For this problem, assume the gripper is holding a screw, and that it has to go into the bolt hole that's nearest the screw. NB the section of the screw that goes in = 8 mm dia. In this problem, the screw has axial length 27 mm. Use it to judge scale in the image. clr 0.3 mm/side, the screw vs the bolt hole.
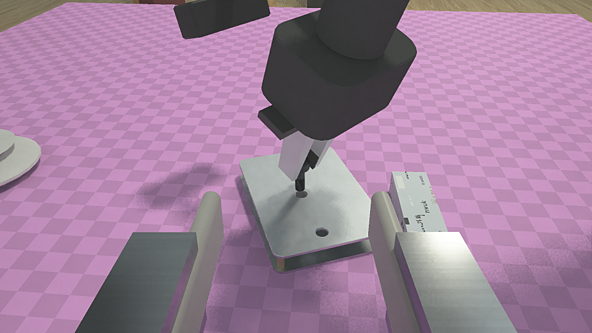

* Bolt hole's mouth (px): (301, 194)
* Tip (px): (300, 188)
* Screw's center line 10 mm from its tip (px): (299, 178)
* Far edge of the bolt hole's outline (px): (301, 190)
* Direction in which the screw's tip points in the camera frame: [0.02, 0.81, 0.59]
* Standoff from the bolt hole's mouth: 2.9 mm
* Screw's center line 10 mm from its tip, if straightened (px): (300, 178)
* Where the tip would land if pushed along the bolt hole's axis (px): (300, 191)

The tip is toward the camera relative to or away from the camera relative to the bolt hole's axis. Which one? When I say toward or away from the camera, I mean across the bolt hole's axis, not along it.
Away

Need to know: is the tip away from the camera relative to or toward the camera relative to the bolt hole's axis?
Away
